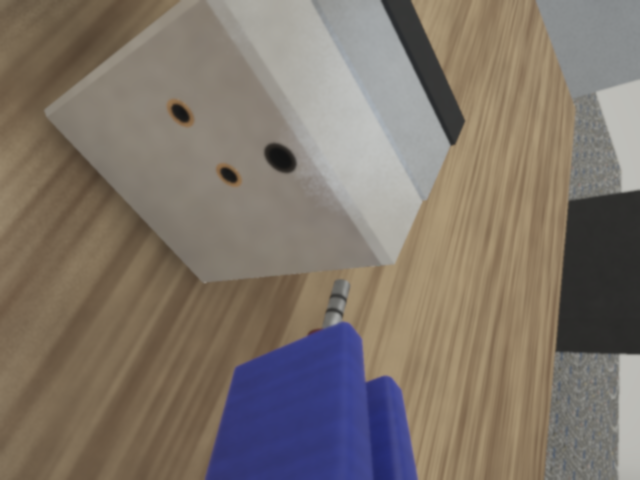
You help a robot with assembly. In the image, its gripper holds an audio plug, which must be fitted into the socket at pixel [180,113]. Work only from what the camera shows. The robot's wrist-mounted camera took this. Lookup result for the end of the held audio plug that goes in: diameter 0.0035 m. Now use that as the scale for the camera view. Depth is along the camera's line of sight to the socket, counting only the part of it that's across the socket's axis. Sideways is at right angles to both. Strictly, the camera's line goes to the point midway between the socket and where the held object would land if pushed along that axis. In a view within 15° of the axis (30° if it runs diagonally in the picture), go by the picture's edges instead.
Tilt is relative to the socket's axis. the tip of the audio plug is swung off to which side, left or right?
left
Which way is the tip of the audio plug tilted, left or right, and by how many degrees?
Left, 8 degrees
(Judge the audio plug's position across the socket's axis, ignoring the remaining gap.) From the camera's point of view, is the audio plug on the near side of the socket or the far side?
The far side.
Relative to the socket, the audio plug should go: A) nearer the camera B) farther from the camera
A
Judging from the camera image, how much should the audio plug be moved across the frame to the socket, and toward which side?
42.9 mm toward the left
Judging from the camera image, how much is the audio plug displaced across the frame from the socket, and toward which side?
42.9 mm toward the right
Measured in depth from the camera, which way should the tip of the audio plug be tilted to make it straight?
Toward the camera
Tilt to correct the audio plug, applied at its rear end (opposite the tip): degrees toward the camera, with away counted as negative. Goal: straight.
-7°
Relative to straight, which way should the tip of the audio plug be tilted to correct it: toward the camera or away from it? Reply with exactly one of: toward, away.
toward
